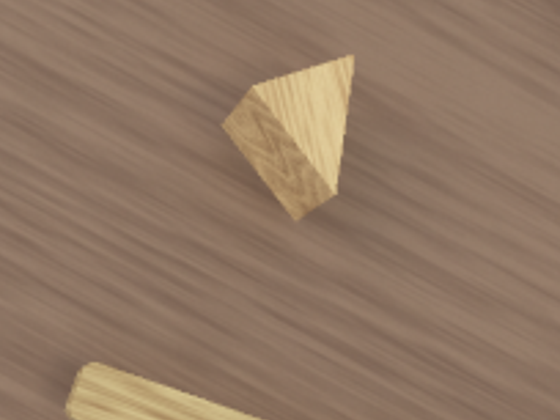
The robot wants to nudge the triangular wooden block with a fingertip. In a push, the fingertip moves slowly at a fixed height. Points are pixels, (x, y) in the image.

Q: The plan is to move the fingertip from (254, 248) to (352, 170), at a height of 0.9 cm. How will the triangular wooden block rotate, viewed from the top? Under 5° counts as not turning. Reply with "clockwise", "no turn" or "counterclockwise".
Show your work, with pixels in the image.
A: In the image, it goes mostly right.
The center of mass is at (294, 131). Projected to the push's height, it's at (285, 139).
The push's line passes below the center of mass.
Pushing right, below the center of mass, turns it counterclockwise.
Answer: counterclockwise
